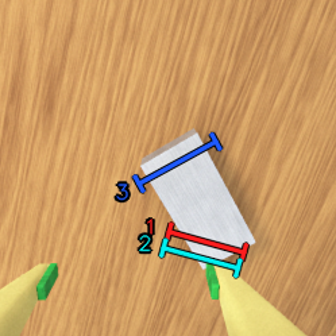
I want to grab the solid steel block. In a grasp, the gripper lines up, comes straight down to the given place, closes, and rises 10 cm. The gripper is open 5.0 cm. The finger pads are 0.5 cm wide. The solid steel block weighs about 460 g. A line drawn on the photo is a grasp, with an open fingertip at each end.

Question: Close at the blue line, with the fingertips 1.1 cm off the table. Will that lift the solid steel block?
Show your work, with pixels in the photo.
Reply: Open fingertips: (139, 183) and (215, 141)
Way in: clear.
The fingers overlap it by 1.2 cm from their tips.
Width at the pads: 3.4 cm
Once gripped, the pads press on it head-on.
Weight: about 460 g
Center of mass: (198, 199), 2.5 cm horizontally from the middle of where it's gripped
The pads can hold that.
Answer: Yes
